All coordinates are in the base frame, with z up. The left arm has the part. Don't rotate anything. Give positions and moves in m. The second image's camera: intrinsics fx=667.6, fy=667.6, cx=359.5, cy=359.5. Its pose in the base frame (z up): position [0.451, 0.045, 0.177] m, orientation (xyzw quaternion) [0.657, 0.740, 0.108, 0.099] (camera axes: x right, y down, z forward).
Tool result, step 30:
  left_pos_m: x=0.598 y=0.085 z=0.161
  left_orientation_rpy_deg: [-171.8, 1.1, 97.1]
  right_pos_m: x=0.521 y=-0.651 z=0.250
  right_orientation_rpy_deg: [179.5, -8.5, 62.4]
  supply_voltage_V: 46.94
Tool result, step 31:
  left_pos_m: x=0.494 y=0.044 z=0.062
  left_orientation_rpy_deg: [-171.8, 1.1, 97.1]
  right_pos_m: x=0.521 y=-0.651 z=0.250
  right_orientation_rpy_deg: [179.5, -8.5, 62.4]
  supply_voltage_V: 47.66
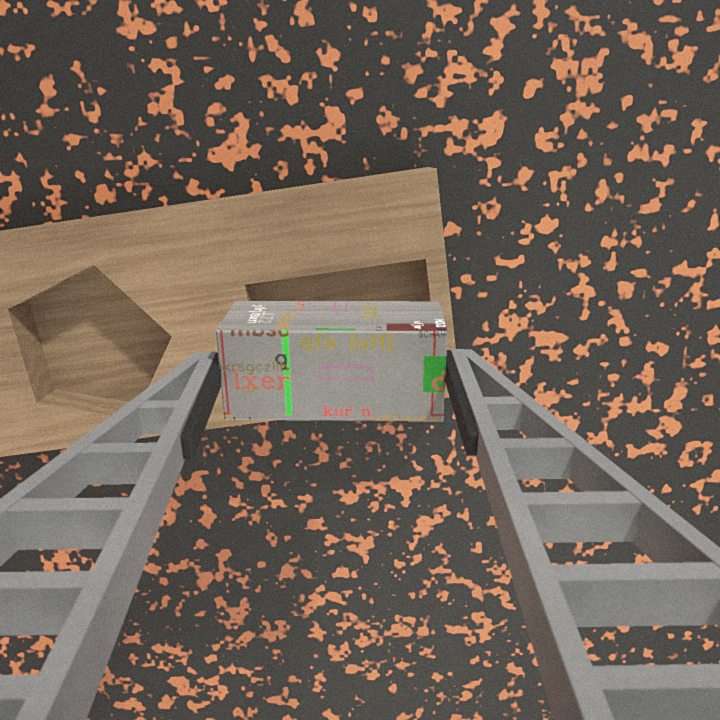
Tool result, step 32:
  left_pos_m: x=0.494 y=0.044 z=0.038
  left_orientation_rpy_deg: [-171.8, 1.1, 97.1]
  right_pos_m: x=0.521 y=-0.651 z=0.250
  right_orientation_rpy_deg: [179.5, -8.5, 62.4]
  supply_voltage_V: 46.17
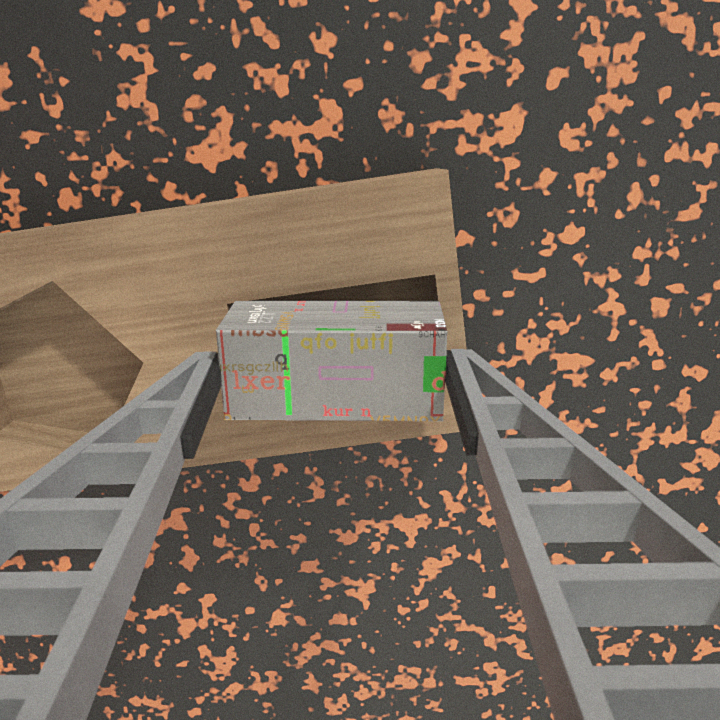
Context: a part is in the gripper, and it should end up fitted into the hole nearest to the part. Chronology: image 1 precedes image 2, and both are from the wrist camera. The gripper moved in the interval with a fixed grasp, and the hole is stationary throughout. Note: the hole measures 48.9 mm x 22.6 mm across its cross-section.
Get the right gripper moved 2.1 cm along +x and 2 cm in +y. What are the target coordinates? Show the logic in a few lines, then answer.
Now at x=0.521 y=-0.651 z=0.250
Move by x=0.021 y=0.020 z=0.000
x: 0.521 + 0.021 = 0.542
y: -0.651 + 0.020 = -0.631
z: 0.250 + 0.000 = 0.250
Answer: x=0.542 y=-0.631 z=0.250
